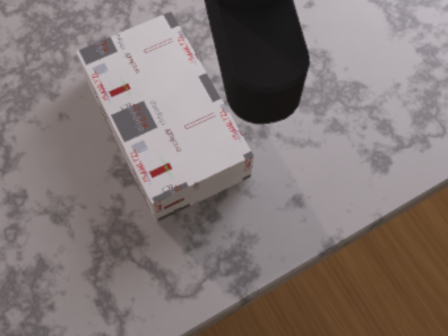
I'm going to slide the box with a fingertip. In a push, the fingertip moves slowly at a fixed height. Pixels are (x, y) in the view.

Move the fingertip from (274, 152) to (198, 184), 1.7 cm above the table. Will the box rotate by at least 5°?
Yes
